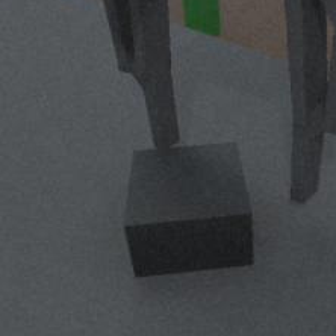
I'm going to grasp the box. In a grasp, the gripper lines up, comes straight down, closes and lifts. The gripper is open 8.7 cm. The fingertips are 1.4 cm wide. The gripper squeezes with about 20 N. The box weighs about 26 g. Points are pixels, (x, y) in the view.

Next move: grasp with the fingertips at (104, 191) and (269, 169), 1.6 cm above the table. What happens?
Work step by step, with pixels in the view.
Way in: clear.
The fingers overlap it by 1.4 cm from their tips.
Width at the pads: 5.5 cm
Once gripped, the pads press on it head-on.
Weight: about 26 g
Center of mass: (189, 204), 2.0 cm horizontally from the middle of where it's gripped
The pads can hold that.
Answer: It's held firmly, and lifts cleanly.
